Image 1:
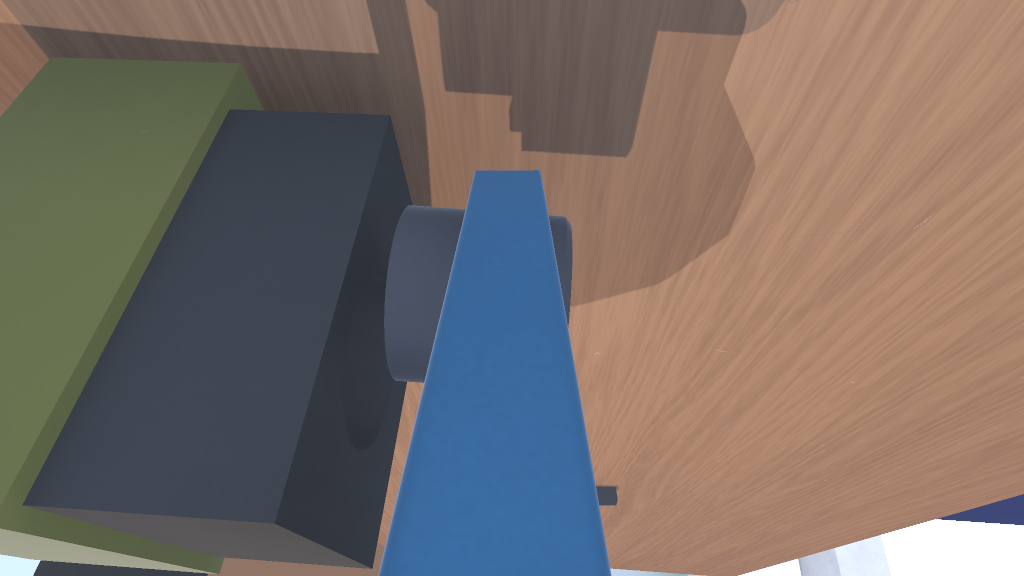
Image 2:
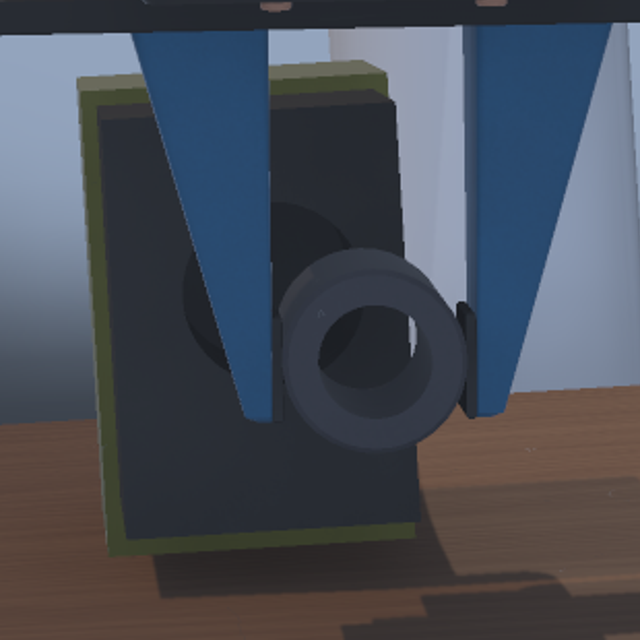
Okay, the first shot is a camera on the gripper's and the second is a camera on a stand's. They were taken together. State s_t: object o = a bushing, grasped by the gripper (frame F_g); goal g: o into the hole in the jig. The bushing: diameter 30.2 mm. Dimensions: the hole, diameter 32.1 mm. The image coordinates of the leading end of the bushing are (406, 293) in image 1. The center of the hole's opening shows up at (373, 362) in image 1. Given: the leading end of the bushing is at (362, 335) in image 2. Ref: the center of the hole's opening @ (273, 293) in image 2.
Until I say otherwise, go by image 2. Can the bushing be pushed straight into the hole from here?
No. Tilt the bushing's back end 2.4 degrees right, pivoting on its leading end. Move the bushing 1.5 cm left and 0.6 cm toward the top of the picture. Then slide it straight in.
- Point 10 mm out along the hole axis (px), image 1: (425, 365)
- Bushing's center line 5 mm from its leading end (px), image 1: (435, 295)
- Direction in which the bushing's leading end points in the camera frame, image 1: [-1.00, -0.07, 0.01]
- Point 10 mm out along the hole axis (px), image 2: (278, 301)
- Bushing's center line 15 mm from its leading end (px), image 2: (369, 349)
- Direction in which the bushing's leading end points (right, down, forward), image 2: [0.04, 0.00, 1.00]
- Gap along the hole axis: 0.8 cm
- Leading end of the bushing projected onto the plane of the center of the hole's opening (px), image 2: (356, 328)
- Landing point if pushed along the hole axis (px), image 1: (363, 290)
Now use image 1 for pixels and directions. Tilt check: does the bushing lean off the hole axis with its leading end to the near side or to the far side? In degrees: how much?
2.1 degrees to the near side
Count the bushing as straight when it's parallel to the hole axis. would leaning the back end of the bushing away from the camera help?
no
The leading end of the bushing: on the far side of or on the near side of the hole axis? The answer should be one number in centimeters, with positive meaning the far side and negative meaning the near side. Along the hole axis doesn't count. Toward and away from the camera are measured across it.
-0.9
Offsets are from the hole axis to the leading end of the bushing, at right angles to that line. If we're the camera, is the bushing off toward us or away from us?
toward us
